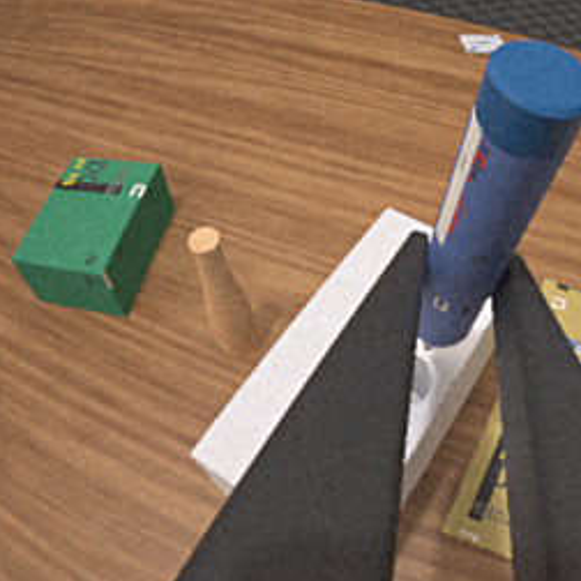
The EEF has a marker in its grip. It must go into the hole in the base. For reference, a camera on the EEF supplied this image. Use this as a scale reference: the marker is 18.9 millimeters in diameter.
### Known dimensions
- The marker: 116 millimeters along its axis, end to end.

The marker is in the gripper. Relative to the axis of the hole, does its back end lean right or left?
right
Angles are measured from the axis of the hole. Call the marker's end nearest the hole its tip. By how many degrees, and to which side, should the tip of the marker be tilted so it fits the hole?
6.2° to the right
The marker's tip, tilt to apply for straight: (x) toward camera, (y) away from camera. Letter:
x
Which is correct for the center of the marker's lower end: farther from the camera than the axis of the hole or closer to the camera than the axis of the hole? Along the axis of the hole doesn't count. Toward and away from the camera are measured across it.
farther
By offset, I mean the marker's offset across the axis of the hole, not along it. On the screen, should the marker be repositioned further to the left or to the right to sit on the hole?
It should be repositioned further to the left.
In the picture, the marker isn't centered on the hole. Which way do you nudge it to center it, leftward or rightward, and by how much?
Leftward, 7.8 mm
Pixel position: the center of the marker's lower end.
[427, 348]
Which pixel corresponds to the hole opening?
[400, 378]
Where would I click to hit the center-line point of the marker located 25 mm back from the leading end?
[441, 315]
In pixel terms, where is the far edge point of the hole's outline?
[403, 351]
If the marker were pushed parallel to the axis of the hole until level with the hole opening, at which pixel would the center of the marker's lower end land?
[425, 364]
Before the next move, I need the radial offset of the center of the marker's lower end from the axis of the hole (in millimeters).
10.0
